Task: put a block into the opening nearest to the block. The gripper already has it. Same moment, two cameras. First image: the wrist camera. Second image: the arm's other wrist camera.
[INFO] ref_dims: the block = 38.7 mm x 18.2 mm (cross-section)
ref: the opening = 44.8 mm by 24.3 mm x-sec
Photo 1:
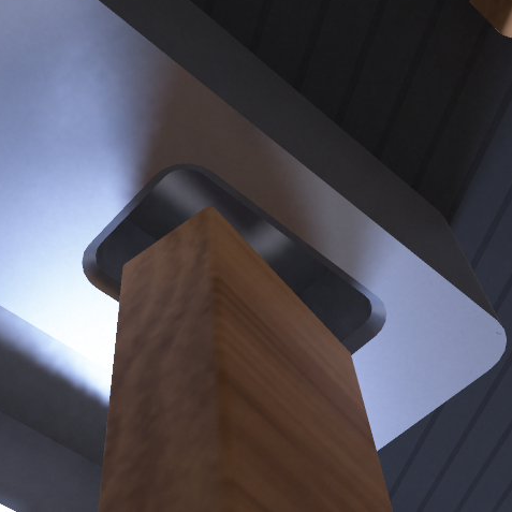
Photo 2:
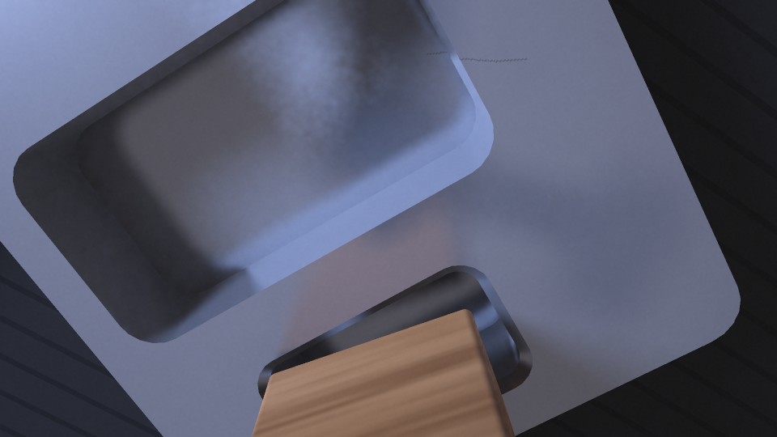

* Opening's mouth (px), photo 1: (238,292)
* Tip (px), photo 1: (241,314)
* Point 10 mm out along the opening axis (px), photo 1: (242,332)
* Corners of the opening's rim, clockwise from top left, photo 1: (182,164), (385,316), (284,397), (83,267)
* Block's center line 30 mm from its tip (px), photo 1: (255,457)
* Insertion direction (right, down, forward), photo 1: [-0.02, -0.54, 0.84]
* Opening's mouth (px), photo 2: (394,374)
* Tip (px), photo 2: (384,383)
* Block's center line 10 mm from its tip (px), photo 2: (385,416)
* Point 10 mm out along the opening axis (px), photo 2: (394,406)
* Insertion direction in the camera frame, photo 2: [0.00, -0.31, 0.95]
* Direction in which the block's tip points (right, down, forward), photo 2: [-0.01, -0.30, 0.95]
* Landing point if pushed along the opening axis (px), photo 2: (384,373)
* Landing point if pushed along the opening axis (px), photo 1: (239,301)

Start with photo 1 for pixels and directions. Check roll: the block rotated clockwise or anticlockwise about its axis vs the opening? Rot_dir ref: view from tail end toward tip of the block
Clockwise

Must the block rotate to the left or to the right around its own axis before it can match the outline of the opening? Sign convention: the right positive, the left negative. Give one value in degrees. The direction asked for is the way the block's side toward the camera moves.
-10

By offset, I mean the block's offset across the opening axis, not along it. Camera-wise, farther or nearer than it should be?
Farther

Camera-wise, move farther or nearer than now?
Nearer

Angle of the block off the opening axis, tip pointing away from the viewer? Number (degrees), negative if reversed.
1

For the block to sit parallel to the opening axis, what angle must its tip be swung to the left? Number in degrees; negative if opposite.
1
